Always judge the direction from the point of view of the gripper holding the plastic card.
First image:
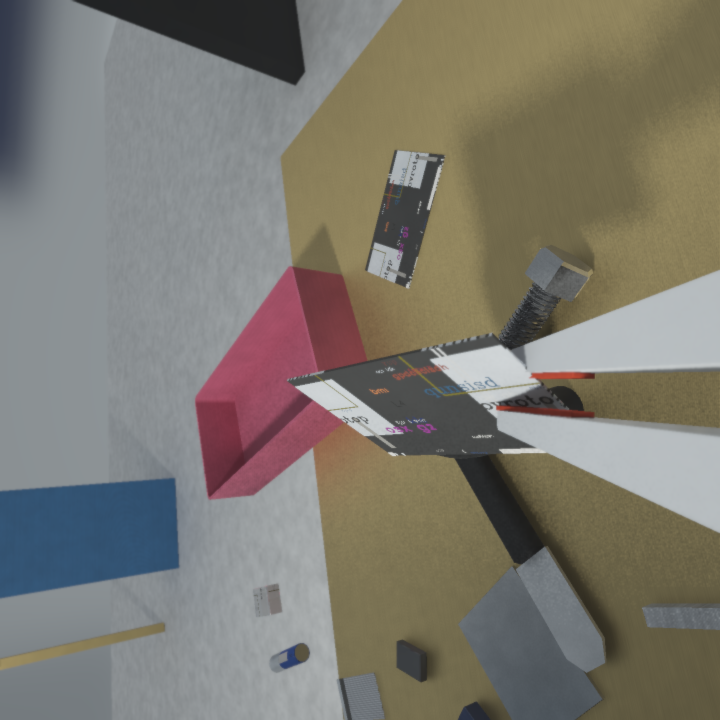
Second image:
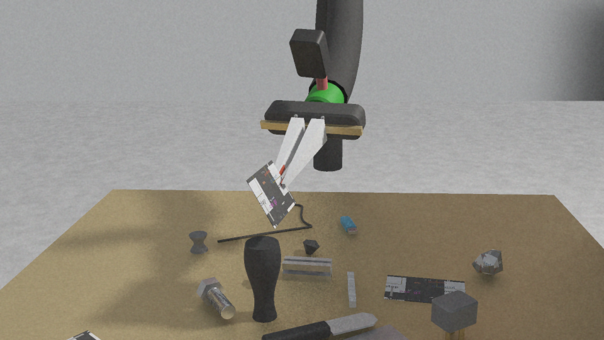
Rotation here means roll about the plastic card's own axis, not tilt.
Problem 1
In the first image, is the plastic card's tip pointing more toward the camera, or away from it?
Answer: away
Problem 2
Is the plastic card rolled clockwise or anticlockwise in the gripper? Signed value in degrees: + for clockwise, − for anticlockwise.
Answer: +31
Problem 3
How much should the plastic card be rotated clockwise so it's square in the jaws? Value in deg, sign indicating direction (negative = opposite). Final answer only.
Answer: -31
